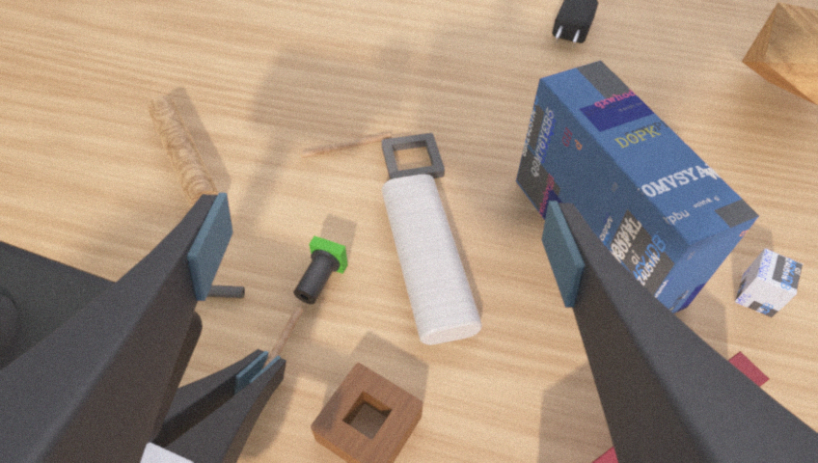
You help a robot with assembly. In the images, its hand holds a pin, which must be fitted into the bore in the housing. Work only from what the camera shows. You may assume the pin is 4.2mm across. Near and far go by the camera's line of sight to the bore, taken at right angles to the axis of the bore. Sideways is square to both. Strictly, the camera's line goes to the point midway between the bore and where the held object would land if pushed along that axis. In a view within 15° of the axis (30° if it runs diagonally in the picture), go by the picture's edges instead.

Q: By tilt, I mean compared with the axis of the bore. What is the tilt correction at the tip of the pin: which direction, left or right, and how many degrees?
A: Right, 2°
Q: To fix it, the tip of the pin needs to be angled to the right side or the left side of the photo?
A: It needs to be angled to the right side.
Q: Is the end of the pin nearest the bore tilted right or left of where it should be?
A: left
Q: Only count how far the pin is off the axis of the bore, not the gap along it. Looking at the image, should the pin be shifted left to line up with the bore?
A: Yes
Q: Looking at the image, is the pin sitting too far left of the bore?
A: No
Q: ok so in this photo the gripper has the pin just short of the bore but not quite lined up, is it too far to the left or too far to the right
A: too far to the right
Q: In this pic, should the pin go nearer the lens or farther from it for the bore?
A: Nearer
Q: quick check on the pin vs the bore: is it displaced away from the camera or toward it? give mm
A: away from the camera, 2 mm
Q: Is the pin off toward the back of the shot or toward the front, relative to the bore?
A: Toward the back
